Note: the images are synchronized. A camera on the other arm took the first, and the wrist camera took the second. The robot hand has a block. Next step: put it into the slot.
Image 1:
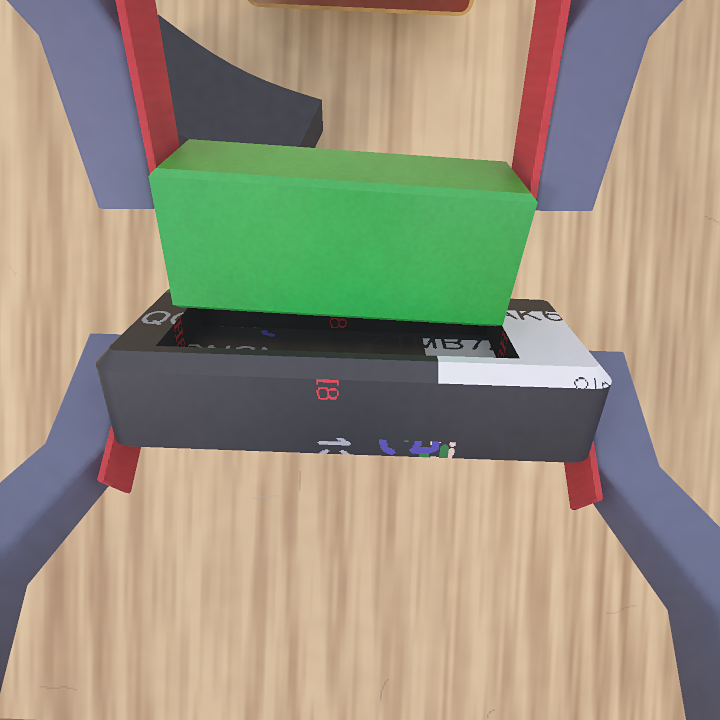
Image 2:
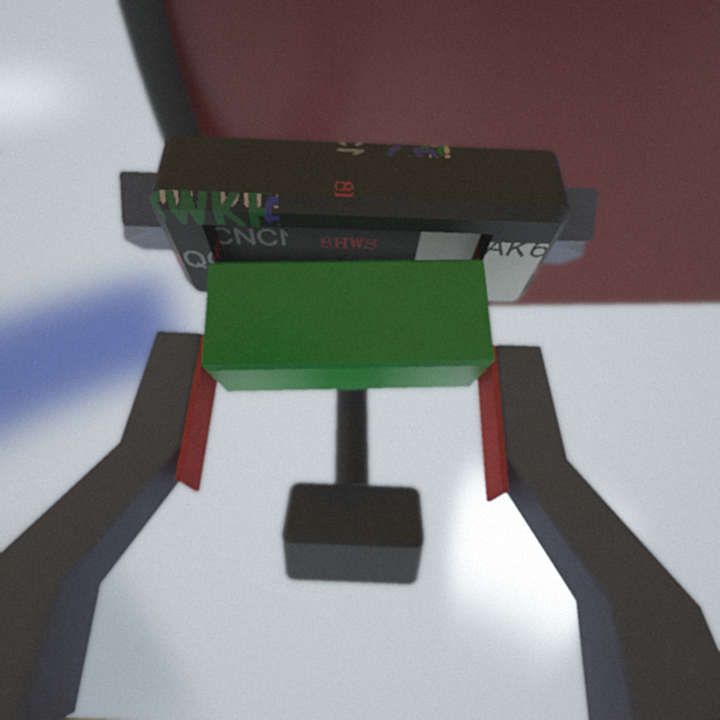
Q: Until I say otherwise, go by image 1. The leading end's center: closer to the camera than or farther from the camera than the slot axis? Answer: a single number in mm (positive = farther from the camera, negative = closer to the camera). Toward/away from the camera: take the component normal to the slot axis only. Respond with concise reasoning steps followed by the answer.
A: Image 1: leading end at (341, 293), slot at (341, 323)
Image 2: leading end at (347, 279), slot at (348, 263)
Let g be the gap along the axis, d the offset away from image 1's camera, and s the offset to the right in image 1
s ≈ 0.0 mm
In image 1 it looks 5.0 mm out along the axis: 0.91 g + 0.41 d = 5.0
In image 2 it looks 3.0 mm out along the axis: 0.8 g - 0.6 d - 0.03 s = 3.0
Solving: g = 4.8 mm, d = 1.5 mm
So: 1.5
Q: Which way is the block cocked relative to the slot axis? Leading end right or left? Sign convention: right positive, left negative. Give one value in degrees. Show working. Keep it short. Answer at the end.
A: Leading end at (341, 293)
20 mm back along its center line: (347, 169)
If it were straight, that would be at (342, 164)
The difference has a component of 4.6 px right
At about 6.92 px/mm, that's 4.6 / 6.92 = 0.7 mm
Its rear end leans asin(0.7 / 20) = 2° that way, so its leading end points left
So: -2
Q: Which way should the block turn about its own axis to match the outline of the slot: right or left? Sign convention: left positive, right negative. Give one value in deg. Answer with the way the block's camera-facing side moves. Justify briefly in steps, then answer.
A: Across its leading end, its midline runs from (194, 283) to (486, 302)
Matched to the slot, that would run from (195, 282) to (486, 303)
So it's rolled about 1° right
So: 1
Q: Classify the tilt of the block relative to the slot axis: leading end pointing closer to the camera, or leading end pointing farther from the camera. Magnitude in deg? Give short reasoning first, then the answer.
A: Leading end at (341, 293)
20 mm back along its center line: (347, 169)
If it were straight, that would be at (342, 164)
The difference has a component of 2.9 px closer to the camera
At about 0.97 px/mm, that's 2.9 / 0.97 = 3.0 mm
Its rear end leans asin(3.0 / 20) = 9° that way, so its leading end points farther from the camera
So: farther, 9 degrees
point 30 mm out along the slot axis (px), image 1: (343, 127)
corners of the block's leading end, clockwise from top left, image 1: (205, 263), (478, 280), (495, 326), (180, 307)
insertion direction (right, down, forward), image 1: [-0.03, 0.88, 0.48]
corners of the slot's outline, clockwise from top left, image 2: (201, 224), (494, 234), (468, 295), (224, 288)
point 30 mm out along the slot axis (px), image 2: (344, 399)
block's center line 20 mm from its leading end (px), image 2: (349, 375)
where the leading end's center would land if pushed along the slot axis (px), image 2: (347, 259)
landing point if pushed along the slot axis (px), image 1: (341, 319)
